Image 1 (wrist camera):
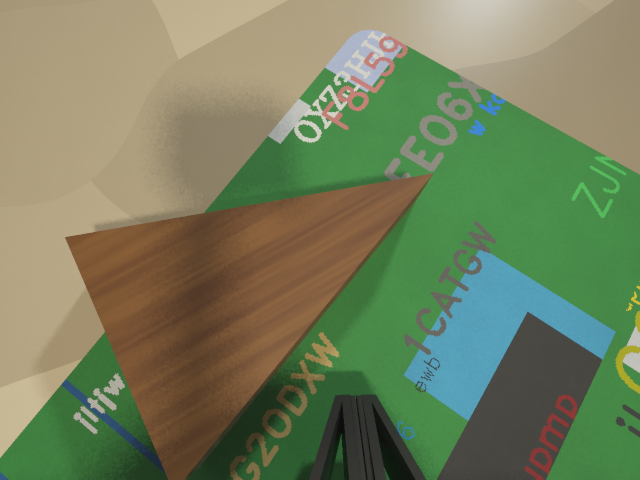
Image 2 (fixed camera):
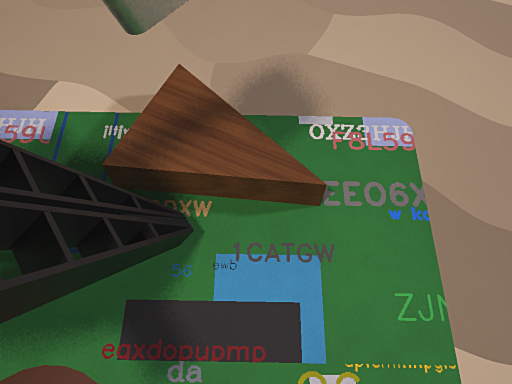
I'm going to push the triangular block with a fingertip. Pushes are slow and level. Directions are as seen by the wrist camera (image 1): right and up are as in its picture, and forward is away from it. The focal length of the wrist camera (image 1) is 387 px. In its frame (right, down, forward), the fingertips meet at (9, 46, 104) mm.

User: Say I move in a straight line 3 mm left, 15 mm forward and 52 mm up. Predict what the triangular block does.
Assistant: It slides, and turns counterclockwise by about 20° (seen from above).
